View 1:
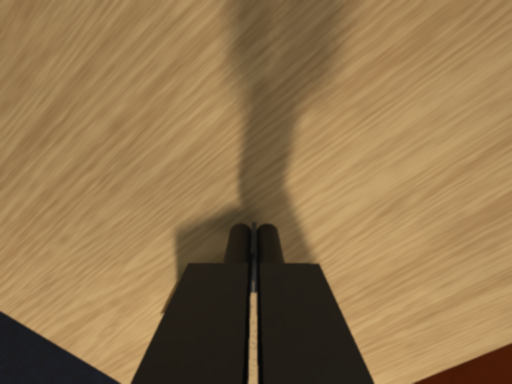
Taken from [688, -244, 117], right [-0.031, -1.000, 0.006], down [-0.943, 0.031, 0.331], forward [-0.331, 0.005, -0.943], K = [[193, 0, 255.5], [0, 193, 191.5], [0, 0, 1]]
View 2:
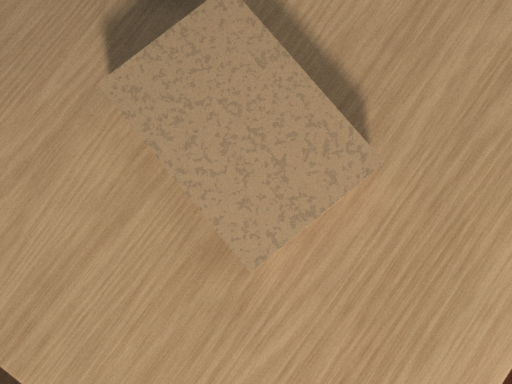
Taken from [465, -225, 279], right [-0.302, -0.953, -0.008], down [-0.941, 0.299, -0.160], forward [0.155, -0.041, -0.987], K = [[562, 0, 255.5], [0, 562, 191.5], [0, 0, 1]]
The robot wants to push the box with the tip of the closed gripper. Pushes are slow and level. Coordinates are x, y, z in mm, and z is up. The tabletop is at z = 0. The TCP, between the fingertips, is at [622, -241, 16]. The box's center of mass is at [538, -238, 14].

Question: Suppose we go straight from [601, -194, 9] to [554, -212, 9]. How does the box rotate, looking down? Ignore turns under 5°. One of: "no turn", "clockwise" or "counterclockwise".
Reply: counterclockwise
